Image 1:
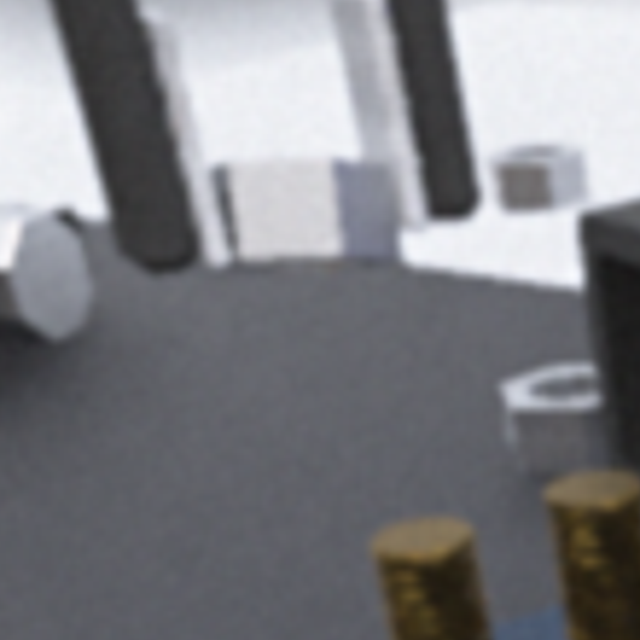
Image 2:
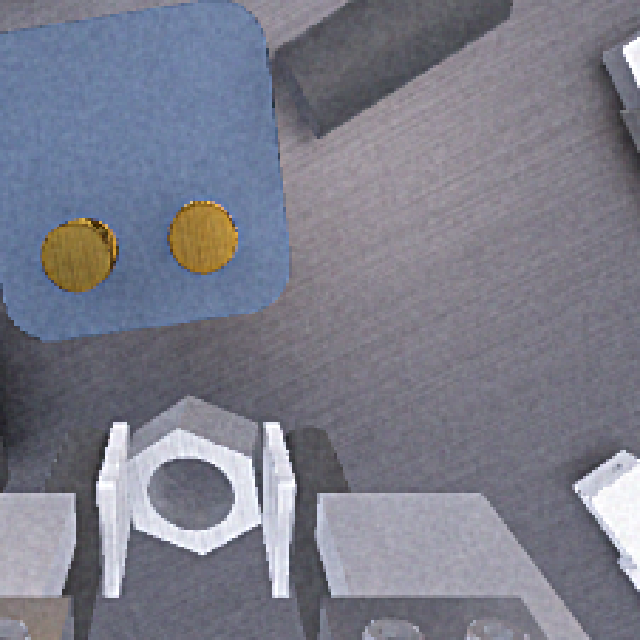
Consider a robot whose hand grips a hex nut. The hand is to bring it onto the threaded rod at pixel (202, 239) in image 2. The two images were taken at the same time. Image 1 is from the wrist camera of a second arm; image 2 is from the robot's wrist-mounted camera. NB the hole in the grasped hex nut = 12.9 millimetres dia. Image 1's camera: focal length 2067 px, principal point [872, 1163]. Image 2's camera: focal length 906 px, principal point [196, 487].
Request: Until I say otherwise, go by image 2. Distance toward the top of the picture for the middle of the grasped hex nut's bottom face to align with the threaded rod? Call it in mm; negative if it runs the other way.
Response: 32
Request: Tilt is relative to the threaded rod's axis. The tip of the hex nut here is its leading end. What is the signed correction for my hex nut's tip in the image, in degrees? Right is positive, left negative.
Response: -9°
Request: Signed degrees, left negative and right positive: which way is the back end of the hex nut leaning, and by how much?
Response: -9°
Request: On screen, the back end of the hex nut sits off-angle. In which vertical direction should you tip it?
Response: Up
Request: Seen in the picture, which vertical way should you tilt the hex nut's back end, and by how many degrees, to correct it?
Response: Up, 15°
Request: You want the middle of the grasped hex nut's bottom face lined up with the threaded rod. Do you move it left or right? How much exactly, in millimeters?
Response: 0 mm
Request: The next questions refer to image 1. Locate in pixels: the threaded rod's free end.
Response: [421, 535]
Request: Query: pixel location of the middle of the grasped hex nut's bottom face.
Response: [307, 266]
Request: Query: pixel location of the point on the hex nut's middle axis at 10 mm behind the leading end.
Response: [296, 170]
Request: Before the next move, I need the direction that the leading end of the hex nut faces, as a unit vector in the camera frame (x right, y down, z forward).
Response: [0.04, 0.94, 0.34]
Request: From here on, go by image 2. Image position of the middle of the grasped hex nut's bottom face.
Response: [201, 458]
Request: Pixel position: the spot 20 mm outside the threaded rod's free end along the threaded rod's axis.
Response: [203, 246]
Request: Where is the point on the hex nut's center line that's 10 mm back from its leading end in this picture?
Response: [191, 493]
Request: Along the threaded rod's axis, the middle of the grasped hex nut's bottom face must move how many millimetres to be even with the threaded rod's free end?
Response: 22 mm
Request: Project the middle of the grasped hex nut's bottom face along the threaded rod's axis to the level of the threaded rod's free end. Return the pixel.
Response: [200, 422]
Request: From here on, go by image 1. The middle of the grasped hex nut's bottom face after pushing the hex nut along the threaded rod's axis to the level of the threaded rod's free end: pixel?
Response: [348, 457]
